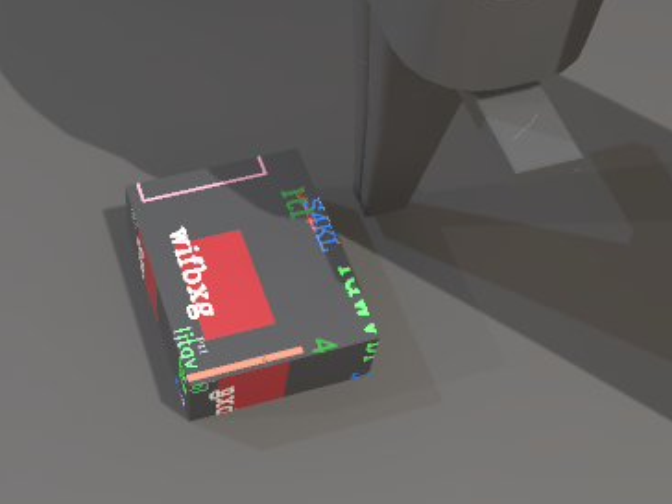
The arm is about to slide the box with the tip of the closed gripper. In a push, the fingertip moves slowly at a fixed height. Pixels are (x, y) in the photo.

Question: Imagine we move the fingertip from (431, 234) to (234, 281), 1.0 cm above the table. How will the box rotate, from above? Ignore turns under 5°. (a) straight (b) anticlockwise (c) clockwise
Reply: a
